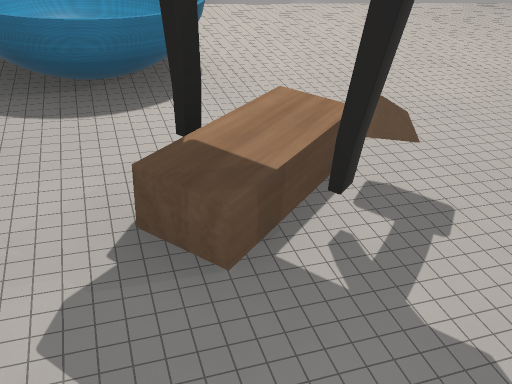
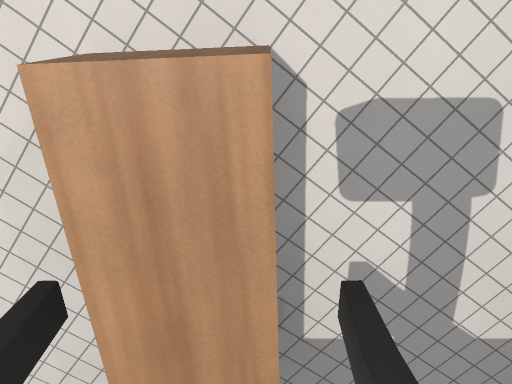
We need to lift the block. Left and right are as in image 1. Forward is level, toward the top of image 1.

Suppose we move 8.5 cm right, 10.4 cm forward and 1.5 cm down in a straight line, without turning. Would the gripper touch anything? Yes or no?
No
